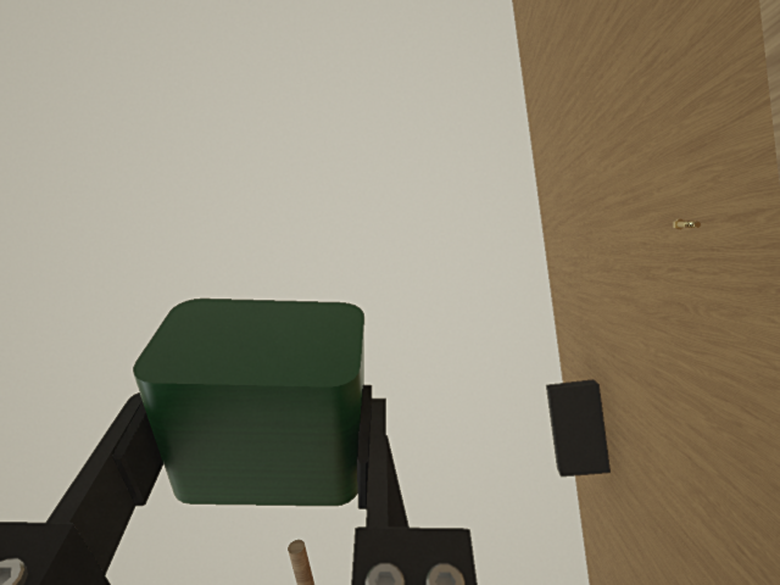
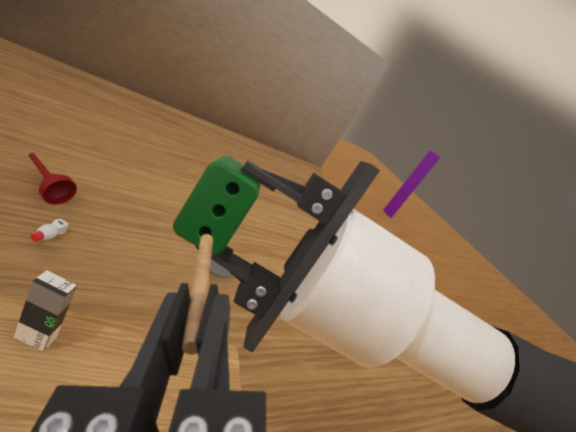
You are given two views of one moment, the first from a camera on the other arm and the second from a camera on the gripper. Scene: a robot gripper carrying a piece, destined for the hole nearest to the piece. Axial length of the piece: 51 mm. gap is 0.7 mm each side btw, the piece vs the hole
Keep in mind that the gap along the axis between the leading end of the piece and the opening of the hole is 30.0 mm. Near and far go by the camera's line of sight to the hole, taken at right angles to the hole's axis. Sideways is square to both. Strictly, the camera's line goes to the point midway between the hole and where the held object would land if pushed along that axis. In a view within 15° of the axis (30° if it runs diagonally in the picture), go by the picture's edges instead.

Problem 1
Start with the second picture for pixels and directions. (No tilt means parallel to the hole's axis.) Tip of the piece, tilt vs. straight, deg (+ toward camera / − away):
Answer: 9°
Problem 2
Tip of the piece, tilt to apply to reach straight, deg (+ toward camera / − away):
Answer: -9°
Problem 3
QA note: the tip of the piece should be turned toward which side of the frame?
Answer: Right
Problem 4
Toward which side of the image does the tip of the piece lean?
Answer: Left
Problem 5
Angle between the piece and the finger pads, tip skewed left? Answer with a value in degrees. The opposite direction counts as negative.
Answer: 8
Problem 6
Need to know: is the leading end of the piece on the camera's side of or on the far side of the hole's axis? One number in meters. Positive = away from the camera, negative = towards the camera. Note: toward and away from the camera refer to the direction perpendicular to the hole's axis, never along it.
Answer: 0.003
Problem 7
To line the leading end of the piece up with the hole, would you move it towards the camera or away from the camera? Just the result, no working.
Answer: towards
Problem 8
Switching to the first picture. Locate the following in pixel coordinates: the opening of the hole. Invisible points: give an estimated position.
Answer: (273, 464)
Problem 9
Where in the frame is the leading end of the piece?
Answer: (296, 546)
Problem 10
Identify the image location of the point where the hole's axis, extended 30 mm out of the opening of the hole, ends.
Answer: (284, 539)
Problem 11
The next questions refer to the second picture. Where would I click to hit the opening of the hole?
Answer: (218, 211)
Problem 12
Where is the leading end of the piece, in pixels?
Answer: (206, 239)
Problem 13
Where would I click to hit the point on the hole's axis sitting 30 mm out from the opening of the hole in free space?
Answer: (206, 229)
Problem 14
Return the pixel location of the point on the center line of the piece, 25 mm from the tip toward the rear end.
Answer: (201, 281)
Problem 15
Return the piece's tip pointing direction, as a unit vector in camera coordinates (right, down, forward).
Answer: [-0.14, -0.46, 0.88]
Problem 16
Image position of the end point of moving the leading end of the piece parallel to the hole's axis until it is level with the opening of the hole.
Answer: (218, 219)
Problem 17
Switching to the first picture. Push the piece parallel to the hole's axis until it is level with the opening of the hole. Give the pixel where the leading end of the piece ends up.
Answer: (286, 471)
